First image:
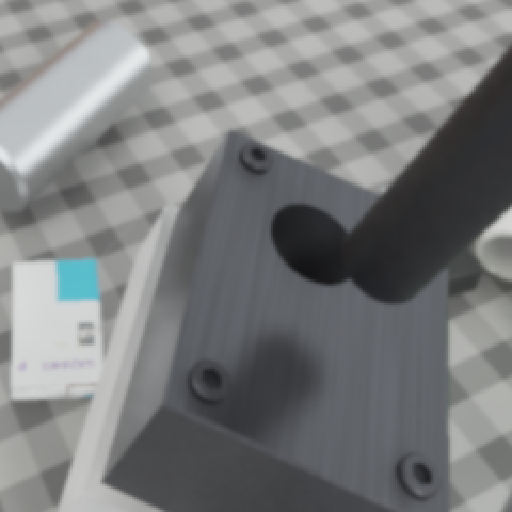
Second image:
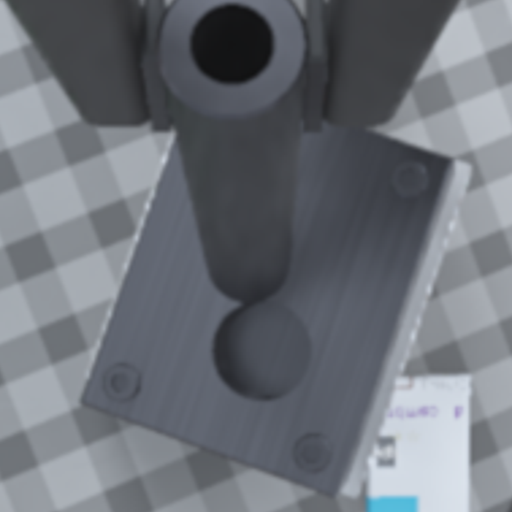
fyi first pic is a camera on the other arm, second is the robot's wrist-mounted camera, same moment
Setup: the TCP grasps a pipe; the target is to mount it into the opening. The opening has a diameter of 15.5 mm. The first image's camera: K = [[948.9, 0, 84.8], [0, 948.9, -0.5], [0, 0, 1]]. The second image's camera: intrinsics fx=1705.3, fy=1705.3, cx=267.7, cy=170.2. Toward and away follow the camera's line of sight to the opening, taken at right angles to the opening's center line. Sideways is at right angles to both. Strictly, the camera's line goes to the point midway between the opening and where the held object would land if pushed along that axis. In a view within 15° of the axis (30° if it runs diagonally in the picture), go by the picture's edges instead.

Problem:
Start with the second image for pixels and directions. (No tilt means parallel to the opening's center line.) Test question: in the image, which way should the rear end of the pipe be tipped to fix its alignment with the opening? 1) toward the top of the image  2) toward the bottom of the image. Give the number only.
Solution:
2
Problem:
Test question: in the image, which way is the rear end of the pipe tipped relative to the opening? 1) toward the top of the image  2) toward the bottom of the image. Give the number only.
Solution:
1
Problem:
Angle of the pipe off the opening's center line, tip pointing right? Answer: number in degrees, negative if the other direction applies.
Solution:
-6
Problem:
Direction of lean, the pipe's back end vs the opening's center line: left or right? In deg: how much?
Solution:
right, 6°
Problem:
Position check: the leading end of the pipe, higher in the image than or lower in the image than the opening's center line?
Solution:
higher
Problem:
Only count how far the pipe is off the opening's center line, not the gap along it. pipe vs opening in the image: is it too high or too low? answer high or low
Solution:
high
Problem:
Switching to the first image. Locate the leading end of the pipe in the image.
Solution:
(382, 263)
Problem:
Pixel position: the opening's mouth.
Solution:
(313, 243)
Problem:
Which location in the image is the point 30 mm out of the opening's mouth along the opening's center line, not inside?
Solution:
(405, 130)
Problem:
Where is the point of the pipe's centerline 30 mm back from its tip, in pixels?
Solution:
(485, 156)
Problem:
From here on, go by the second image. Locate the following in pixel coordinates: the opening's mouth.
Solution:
(261, 350)
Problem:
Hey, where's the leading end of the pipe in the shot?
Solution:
(248, 261)
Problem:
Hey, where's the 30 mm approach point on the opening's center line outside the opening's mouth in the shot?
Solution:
(236, 354)
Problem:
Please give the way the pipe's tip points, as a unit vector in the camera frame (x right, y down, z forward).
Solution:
[0.00, 0.21, 0.98]
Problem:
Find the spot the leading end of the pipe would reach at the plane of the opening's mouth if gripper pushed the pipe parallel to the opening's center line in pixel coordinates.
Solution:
(261, 264)
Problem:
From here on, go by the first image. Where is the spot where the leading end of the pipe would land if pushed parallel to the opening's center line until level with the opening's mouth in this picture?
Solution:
(332, 316)
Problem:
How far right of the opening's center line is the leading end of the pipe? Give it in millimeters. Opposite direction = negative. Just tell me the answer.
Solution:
9
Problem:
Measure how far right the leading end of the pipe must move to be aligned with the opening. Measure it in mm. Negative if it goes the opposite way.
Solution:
-9
